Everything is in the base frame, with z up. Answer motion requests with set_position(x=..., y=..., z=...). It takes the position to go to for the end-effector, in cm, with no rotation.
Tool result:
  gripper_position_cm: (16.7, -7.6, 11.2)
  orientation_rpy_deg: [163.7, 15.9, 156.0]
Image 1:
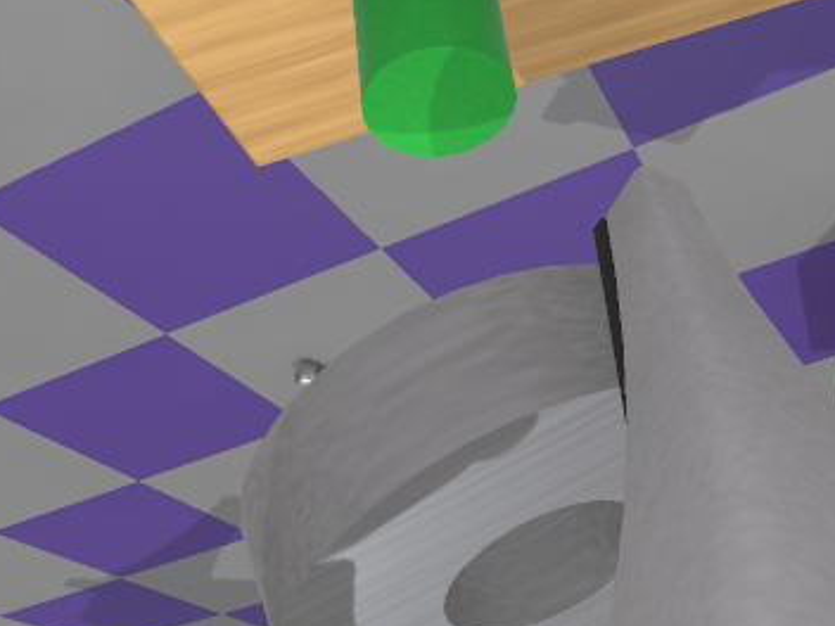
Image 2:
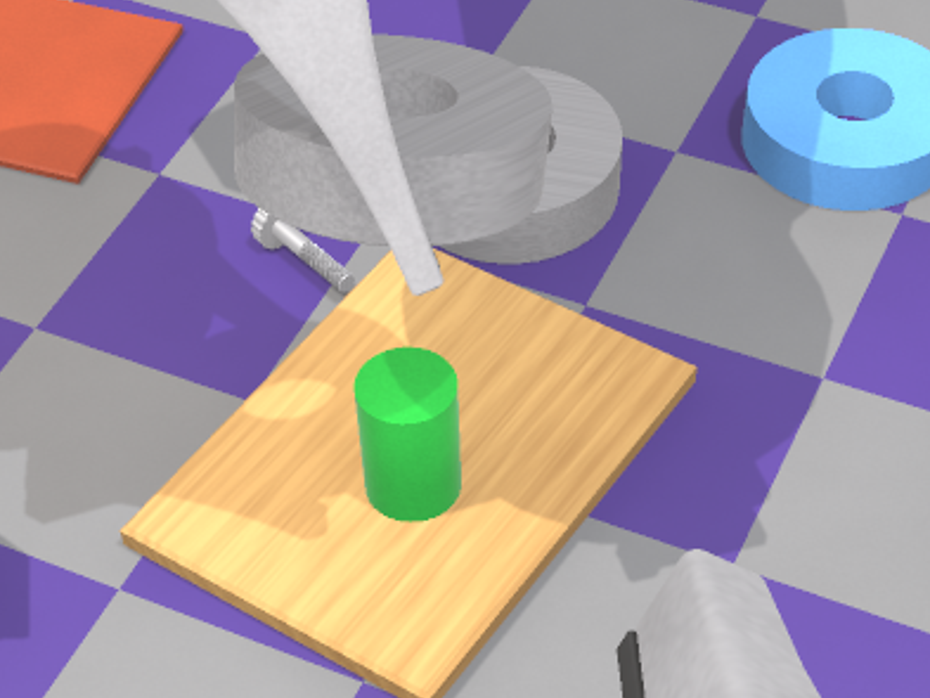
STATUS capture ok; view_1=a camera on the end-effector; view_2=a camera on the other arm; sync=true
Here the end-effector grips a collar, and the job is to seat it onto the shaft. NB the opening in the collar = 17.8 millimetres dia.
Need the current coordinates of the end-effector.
(16.7, -7.6, 11.2)
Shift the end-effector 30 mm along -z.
set_position(x=16.7, y=-7.6, z=8.2)
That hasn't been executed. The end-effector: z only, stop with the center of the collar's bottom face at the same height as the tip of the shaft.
set_position(x=16.7, y=-7.6, z=7.0)
